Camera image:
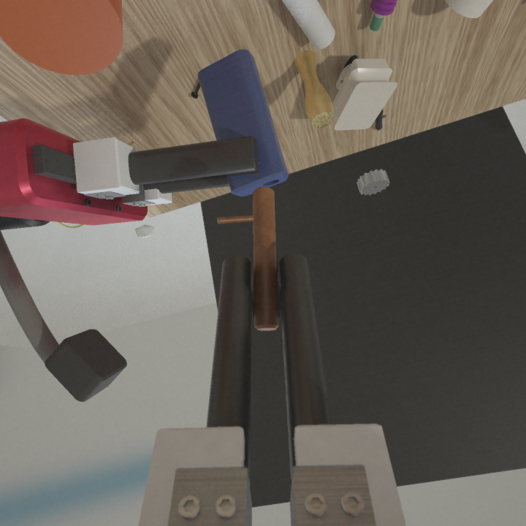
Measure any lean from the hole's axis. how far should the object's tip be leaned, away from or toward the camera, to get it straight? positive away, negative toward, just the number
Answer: -17°
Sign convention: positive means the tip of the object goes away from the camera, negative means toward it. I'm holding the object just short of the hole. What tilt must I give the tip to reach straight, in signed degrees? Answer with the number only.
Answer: -17
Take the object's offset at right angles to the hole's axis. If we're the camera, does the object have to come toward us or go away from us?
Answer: away from us
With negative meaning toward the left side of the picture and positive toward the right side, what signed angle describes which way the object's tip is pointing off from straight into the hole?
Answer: +13°
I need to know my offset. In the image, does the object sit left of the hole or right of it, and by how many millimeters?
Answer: Left of it, 4.9 mm
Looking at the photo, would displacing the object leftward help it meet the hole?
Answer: No
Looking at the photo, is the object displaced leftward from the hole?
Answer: Yes
